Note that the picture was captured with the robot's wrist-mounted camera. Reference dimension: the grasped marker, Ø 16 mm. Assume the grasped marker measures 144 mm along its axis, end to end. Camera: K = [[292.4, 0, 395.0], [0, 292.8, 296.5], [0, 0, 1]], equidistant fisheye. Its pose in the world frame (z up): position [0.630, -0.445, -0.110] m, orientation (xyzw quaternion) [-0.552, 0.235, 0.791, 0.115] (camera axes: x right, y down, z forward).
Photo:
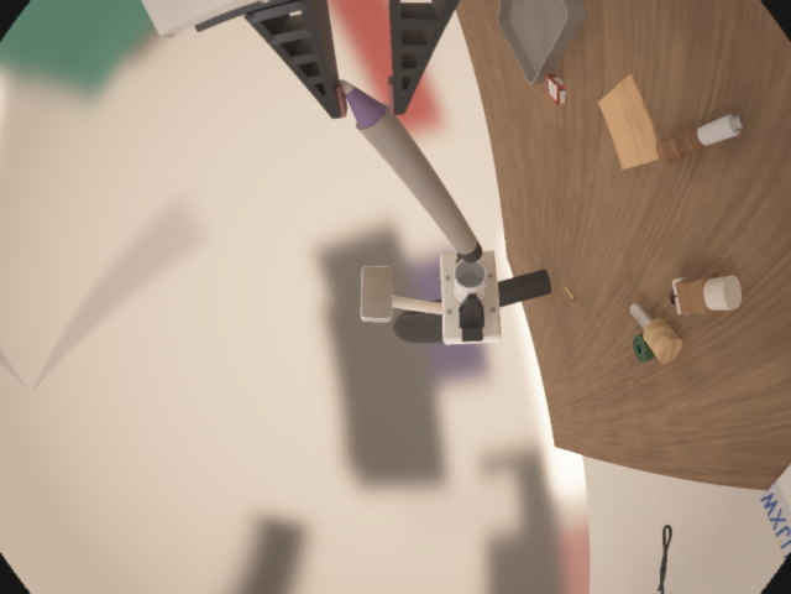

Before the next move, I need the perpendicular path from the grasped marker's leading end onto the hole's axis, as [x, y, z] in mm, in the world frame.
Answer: [-1.6, -7.4, 3.4]

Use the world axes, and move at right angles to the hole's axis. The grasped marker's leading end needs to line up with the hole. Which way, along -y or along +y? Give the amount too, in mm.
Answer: -y, 7.4 mm

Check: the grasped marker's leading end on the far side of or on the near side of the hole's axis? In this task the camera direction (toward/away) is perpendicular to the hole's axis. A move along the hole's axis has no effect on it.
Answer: Far side

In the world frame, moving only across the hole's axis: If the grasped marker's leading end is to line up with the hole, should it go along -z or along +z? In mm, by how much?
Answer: +z, 3.4 mm

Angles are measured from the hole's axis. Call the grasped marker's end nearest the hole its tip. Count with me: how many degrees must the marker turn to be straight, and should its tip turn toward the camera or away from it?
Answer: 6 degrees, away from the camera.

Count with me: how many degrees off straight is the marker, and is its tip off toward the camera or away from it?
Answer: 6 degrees, toward the camera.

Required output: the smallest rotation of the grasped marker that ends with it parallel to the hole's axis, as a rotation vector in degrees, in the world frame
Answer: [3, 15, -11]

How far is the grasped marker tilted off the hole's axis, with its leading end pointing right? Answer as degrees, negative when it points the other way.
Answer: 18

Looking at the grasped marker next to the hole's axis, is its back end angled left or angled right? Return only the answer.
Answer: Left
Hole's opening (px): [470, 273]
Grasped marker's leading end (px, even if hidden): [472, 253]
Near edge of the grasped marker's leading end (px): [471, 262]
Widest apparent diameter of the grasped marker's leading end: 20 px
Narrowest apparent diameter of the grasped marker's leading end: 17 px
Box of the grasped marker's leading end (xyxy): [463, 244, 481, 262]
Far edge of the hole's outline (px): [470, 258]
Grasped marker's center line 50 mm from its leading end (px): [445, 213]
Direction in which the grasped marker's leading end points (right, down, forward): [0.51, 0.33, 0.79]
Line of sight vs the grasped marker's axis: 33°

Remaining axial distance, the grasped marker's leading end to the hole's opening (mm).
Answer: Unclear at this size: about 4 to 28 mm. A closer look would help.
